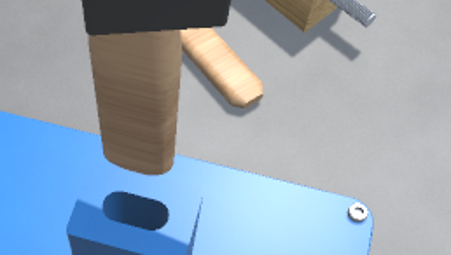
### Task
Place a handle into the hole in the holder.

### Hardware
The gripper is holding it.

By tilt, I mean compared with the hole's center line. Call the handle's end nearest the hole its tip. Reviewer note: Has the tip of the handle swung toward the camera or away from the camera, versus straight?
The tip has swung 3° away from the camera.

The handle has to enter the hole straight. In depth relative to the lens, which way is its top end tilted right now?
Toward the lens

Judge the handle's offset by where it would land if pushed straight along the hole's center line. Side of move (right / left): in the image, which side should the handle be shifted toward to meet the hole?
Left

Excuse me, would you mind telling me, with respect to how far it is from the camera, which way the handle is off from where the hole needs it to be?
Too far from the camera

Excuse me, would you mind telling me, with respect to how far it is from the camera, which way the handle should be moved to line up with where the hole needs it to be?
Nearer the camera
